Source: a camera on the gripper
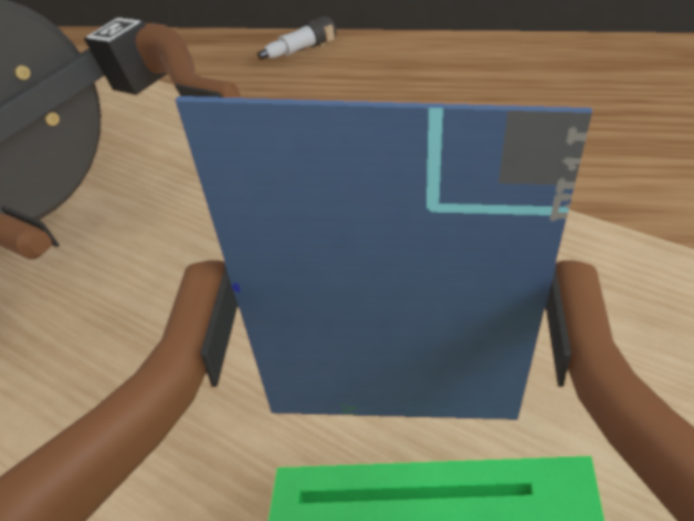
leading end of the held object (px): (394, 415)
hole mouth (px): (414, 492)
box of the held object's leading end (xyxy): [277, 410, 511, 420]
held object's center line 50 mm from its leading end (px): (389, 274)
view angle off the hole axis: 31 deg
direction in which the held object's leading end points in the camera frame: [-0.02, 0.63, 0.78]
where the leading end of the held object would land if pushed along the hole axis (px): (404, 484)
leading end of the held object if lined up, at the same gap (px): (406, 423)
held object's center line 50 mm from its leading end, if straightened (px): (371, 241)
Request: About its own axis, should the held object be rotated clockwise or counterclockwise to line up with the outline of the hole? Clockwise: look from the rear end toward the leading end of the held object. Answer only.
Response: counterclockwise
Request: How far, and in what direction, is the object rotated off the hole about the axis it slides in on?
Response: 2 degrees clockwise
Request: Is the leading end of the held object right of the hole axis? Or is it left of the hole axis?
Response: left
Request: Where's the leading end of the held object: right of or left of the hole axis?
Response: left
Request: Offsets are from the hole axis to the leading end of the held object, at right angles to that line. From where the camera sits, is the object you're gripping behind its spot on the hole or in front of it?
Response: Behind
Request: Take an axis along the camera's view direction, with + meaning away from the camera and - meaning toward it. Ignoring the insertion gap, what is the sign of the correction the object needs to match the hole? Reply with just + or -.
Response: -
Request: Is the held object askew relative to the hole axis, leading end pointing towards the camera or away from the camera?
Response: away
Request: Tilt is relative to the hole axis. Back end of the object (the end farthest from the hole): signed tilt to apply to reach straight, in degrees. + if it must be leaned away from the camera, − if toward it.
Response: 10°
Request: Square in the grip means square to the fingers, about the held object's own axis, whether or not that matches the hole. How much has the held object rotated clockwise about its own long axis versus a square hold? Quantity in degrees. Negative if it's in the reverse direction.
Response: 1
